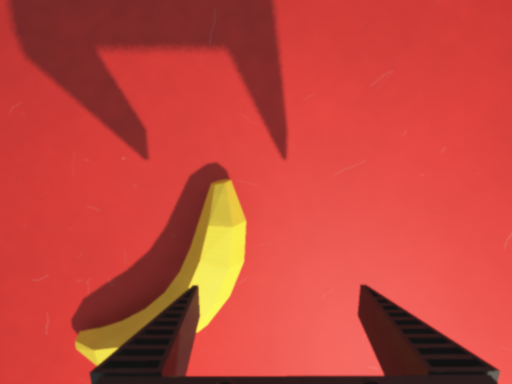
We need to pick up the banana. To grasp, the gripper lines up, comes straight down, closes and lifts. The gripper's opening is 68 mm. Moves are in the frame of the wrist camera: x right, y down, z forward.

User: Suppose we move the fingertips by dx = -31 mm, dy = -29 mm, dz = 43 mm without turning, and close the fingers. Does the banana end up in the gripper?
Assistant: Yes

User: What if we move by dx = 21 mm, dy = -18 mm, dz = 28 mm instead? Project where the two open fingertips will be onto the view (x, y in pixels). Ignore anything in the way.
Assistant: (250, 245) and (380, 244)

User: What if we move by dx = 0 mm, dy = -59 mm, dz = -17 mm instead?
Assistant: (190, 157) and (374, 156)

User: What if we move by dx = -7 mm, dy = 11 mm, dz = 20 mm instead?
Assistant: (193, 308) and (330, 308)
